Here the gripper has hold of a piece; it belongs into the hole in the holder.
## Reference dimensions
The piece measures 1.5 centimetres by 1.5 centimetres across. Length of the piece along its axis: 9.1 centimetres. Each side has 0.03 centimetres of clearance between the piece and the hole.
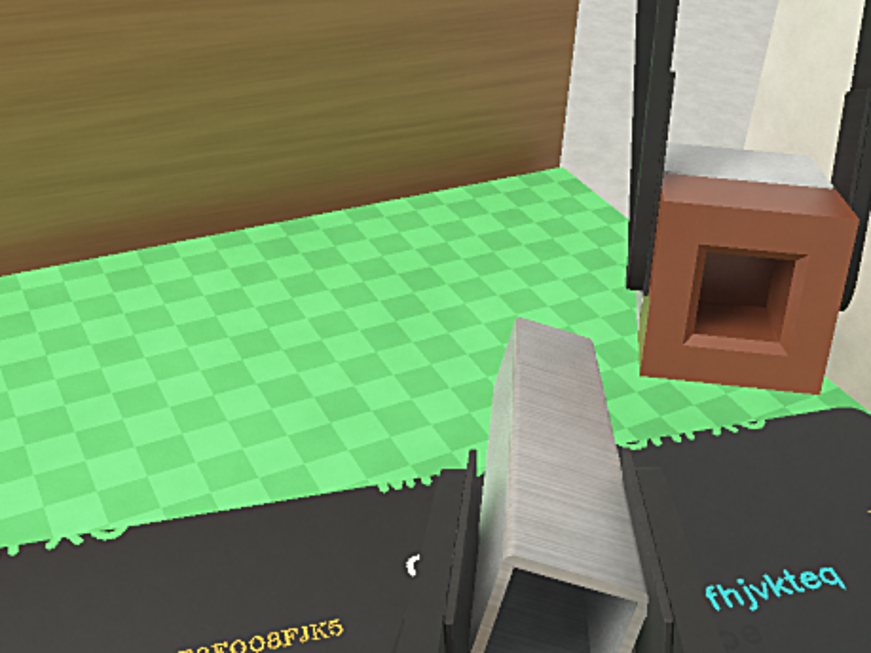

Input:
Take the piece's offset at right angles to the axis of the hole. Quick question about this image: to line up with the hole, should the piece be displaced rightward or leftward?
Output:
It should be displaced rightward.
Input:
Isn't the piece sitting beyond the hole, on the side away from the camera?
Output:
Yes
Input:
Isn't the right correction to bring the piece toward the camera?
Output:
Yes
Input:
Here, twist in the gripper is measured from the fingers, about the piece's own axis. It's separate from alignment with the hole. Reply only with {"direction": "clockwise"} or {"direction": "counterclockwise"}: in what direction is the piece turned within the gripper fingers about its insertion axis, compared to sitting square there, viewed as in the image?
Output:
{"direction": "clockwise"}
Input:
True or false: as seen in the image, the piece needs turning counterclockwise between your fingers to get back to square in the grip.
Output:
True
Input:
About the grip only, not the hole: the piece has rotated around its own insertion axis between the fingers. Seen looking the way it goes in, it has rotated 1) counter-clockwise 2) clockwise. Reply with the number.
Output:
2
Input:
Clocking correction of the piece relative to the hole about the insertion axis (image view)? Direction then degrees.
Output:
CCW 13 deg
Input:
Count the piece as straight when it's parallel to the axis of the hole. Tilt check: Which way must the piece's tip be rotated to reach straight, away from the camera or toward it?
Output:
The tip must be rotated 6° toward the camera.
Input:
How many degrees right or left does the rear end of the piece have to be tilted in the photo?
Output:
5° left.
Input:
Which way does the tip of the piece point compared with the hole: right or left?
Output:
Left
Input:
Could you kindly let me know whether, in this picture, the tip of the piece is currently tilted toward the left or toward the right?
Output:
The tip is tilted toward the left.
